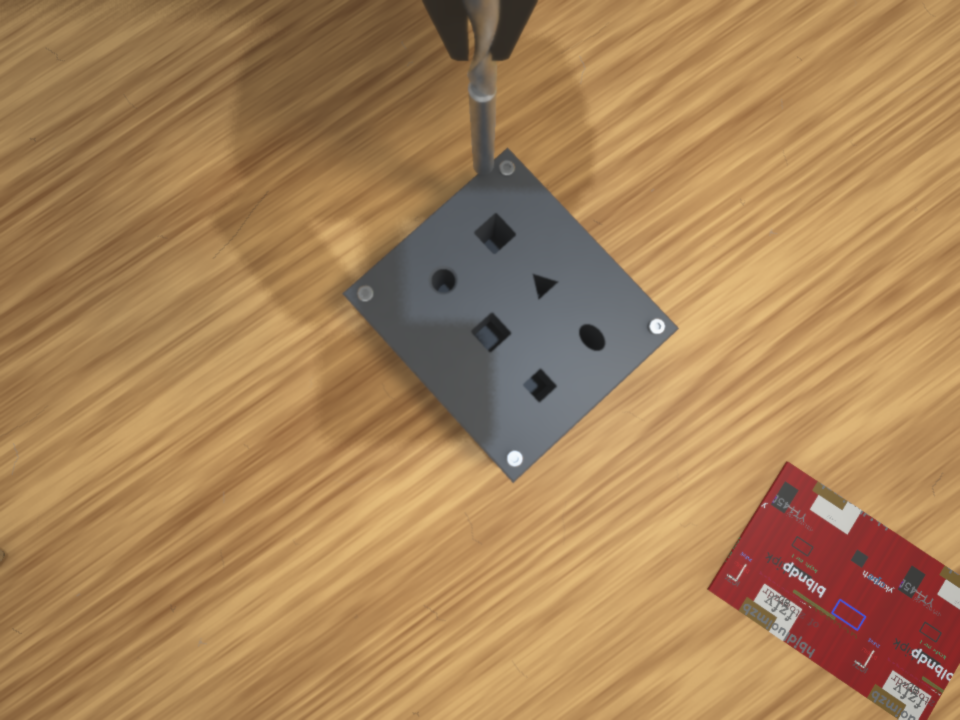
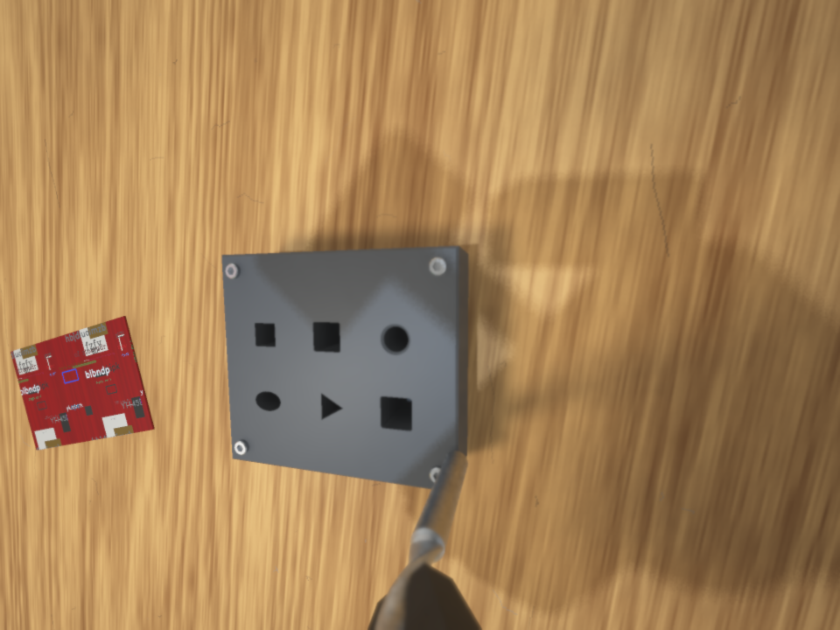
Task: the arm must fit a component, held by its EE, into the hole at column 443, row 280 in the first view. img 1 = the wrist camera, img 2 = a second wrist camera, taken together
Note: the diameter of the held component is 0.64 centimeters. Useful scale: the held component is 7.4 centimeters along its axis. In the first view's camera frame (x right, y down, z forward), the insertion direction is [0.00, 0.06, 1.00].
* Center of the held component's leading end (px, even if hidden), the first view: (483, 166)
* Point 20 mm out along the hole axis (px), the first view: (435, 258)
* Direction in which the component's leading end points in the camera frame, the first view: [0.02, 0.02, 1.00]
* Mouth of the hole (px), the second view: (395, 339)
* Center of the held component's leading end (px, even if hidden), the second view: (456, 461)
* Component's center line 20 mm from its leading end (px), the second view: (441, 504)
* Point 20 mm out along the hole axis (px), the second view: (366, 352)
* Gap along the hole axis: 1.1 mm
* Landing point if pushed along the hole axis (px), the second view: (457, 459)
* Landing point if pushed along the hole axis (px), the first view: (483, 168)
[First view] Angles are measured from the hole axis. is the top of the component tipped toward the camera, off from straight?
yes
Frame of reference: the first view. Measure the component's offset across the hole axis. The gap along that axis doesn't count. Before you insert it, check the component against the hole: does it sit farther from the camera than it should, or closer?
Farther
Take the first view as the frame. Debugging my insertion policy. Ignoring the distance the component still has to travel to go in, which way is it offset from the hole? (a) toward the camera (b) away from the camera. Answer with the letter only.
b
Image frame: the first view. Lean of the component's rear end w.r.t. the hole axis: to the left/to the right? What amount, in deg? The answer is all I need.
1.1° left
